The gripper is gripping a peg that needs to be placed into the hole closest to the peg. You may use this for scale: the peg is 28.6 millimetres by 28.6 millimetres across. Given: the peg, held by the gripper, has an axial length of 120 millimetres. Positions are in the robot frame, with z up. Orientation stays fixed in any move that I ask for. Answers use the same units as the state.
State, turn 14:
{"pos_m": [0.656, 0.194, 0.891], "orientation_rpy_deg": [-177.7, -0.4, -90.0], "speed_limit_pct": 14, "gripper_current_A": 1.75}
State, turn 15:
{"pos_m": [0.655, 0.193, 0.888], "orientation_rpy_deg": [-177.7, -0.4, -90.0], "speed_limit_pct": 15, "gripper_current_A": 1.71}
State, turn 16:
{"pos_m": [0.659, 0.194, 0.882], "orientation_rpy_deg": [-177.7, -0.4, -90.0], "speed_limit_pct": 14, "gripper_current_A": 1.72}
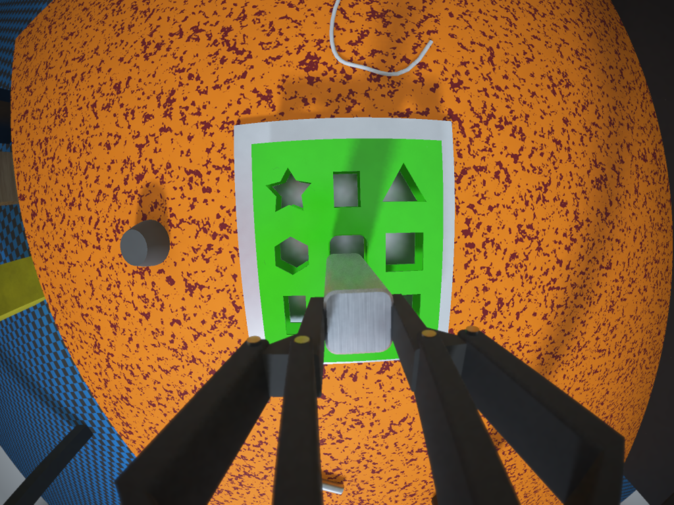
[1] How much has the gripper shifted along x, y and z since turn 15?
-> [0.004, 0.001, -0.006]
